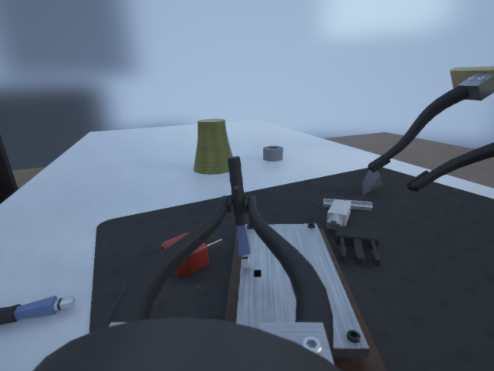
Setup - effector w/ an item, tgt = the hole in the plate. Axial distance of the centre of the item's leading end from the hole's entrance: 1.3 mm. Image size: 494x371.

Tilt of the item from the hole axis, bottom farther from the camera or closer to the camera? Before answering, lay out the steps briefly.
If it were straight, the item would be seen about 54° from end-on
It's seen about 63° from end-on
Its rear end leans 63 - 54 = 9° farther from the camera, so its bottom points closer to the camera
Final answer: Closer
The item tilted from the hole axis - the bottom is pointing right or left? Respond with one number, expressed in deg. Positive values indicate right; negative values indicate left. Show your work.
Bottom at (246, 265)
50 mm back along its center line: (237, 191)
If it were straight, that would be at (243, 194)
The difference has a component of 6.2 px left
At about 1.64 px/mm, that's 6.2 / 1.64 = 3.8 mm
Its rear end leans asin(3.8 / 50) = 4° that way, so its bottom points right
Final answer: +4
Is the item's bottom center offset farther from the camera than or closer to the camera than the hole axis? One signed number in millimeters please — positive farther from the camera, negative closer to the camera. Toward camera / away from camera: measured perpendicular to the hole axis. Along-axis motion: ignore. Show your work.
Bottom at (246, 265), hole at (257, 273)
Gap along the axis ≈ 1.3 mm
Pushed straight in, it lands at (246, 267)
Its miss has a component of 6.5 px farther from the camera
Scale that way ≈ 0.96 px/mm
Offset = 6.5 / 0.96 = 6.8 mm
Final answer: +6.8
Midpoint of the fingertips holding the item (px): (239, 198)
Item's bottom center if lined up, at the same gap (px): (257, 271)
